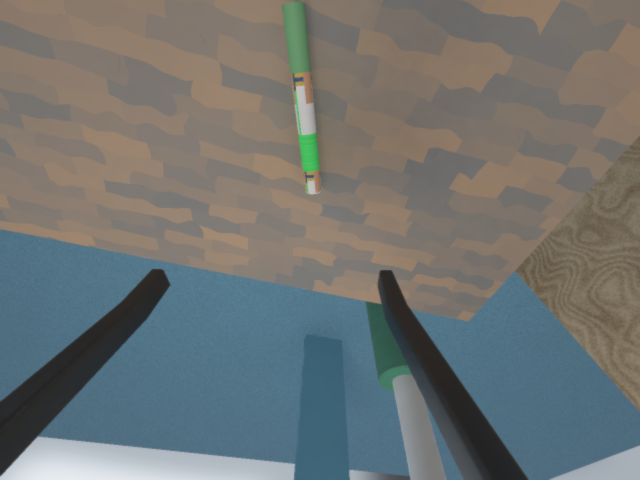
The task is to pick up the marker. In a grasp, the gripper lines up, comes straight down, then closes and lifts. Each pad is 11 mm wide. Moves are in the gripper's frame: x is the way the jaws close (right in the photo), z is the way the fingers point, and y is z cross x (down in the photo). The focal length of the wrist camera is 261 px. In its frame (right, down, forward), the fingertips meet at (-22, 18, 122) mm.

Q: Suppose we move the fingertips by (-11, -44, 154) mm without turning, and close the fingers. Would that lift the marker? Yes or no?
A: Yes

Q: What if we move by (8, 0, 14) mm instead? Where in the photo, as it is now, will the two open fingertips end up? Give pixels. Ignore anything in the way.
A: (195, 258) and (388, 259)

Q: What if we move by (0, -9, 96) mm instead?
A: (226, 180) and (358, 180)
